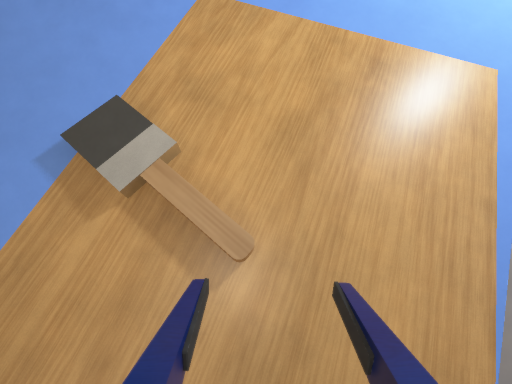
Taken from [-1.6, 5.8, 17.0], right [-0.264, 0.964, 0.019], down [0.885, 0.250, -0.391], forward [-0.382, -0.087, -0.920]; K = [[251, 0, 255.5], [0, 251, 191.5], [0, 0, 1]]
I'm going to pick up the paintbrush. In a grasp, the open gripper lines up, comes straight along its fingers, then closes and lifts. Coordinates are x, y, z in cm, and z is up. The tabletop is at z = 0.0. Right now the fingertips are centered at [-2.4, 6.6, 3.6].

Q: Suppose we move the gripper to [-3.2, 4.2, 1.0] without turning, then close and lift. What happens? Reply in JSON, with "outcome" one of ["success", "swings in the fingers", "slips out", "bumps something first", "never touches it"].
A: {"outcome": "never touches it"}

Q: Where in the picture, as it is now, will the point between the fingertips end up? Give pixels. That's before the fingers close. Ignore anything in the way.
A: [233, 265]

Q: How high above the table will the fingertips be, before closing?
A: 1.0 cm

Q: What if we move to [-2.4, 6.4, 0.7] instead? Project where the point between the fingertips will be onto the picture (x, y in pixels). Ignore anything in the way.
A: [264, 288]

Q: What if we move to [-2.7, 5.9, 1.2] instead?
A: [257, 281]

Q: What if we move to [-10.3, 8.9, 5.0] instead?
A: [346, 152]

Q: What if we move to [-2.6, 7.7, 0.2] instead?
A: [285, 291]

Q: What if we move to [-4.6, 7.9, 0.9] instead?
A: [295, 259]
